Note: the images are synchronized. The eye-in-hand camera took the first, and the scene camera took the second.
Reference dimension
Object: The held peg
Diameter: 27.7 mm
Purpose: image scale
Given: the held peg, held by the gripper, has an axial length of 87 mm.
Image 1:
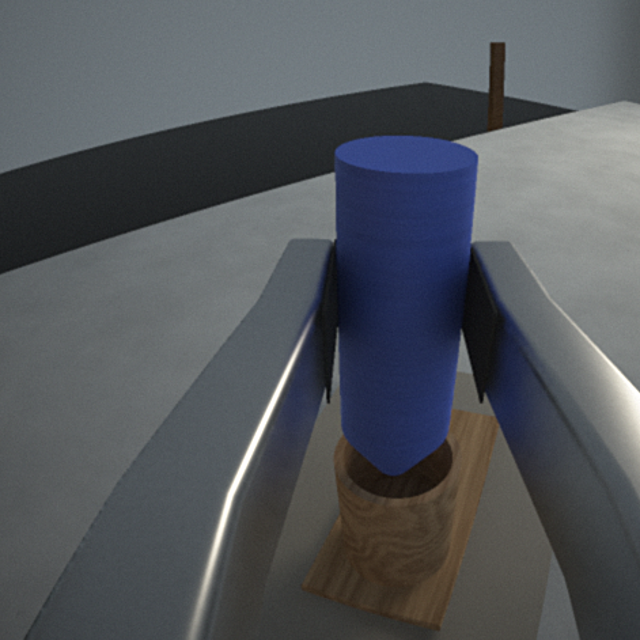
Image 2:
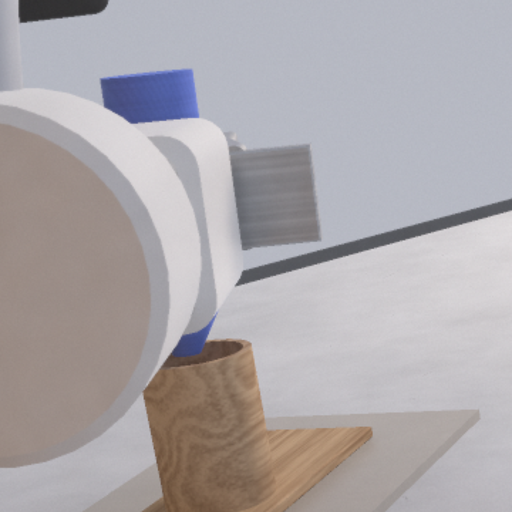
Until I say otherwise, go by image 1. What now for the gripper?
Swing the held peg's rear end 2 deg left, pivoting on its tip. Shift the held peg 1.4 mm right and 4.2 mm away from the camera. Then slide it straight in.
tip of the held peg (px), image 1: (393, 463)
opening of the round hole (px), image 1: (397, 455)
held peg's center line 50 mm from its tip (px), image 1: (400, 313)
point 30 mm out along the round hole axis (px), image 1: (398, 377)
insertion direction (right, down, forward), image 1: [0.02, 0.91, 0.42]
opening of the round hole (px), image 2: (194, 353)
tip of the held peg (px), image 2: (187, 353)
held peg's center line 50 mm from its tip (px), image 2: (164, 195)
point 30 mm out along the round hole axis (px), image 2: (177, 261)
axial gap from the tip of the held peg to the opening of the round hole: 1.2 mm
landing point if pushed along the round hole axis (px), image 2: (188, 357)
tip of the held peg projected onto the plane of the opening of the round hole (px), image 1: (393, 466)

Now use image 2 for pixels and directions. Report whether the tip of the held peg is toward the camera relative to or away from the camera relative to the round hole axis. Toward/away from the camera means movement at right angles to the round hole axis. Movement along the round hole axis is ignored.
toward

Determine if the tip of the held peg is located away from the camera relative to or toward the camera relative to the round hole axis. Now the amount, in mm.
toward, 3.8 mm
